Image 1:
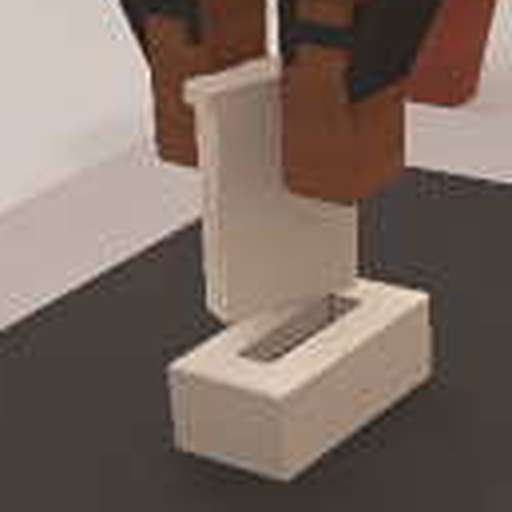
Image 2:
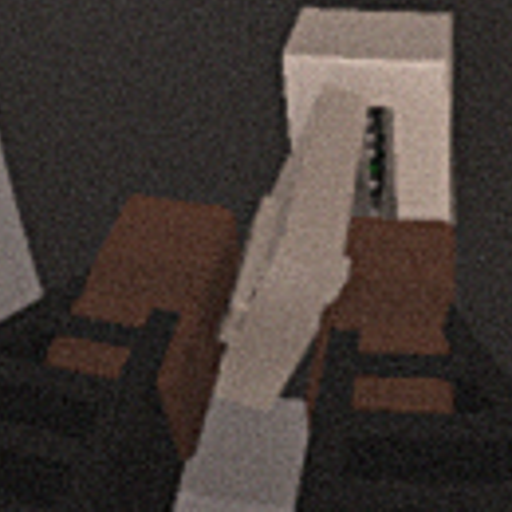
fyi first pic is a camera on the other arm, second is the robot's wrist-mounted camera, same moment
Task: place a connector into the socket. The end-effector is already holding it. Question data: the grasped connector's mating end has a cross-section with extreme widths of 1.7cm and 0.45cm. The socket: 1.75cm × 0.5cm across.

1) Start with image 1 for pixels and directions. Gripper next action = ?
Turn the connector 23° anticlockwise, as seen from its rear end. Move the connector 2 mm to the right and 6 mm nearer to the camera. Then guide it straight in.
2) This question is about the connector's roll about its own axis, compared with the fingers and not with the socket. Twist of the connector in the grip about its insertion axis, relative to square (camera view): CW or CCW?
CW
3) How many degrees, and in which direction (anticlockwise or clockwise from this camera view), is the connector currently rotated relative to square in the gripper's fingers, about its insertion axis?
23°, clockwise
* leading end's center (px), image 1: (283, 297)
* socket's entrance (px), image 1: (300, 327)
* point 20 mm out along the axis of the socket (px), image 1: (289, 144)
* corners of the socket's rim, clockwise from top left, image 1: (233, 355), (329, 292), (365, 301), (270, 365)
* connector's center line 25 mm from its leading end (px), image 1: (276, 68)
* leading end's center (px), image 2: (316, 154)
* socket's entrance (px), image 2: (370, 177)
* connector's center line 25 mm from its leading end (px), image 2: (271, 340)
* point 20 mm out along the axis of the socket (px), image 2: (339, 319)
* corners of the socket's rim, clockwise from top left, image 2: (339, 104), (392, 107), (398, 242), (349, 239)
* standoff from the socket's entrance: 1 mm
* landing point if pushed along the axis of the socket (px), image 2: (318, 147)
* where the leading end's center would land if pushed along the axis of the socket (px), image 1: (283, 307)
